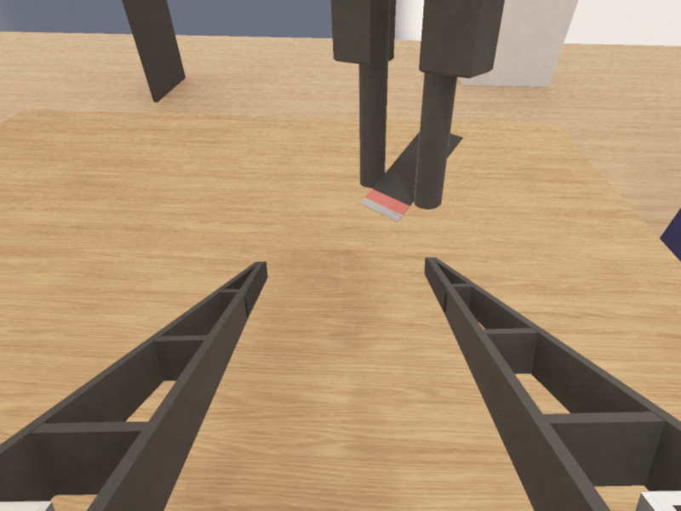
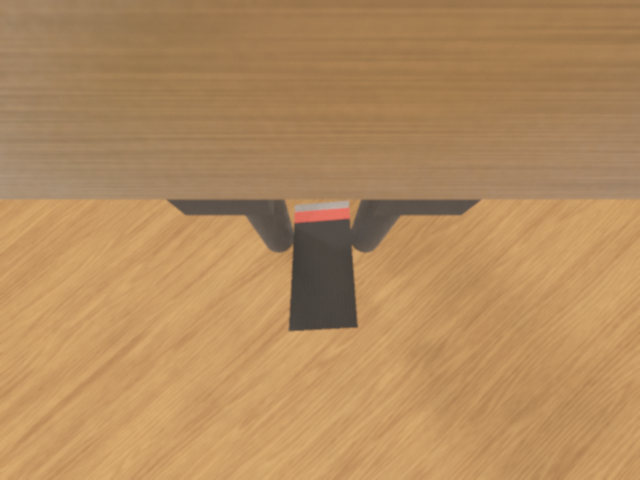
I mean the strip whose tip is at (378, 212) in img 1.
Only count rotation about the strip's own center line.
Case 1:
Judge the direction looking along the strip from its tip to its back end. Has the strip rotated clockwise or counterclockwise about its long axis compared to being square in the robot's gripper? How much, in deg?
clockwise, 7°
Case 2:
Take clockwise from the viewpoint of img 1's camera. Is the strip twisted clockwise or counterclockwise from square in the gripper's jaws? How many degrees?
clockwise, 7°
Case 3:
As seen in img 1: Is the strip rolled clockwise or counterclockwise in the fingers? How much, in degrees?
clockwise, 7°
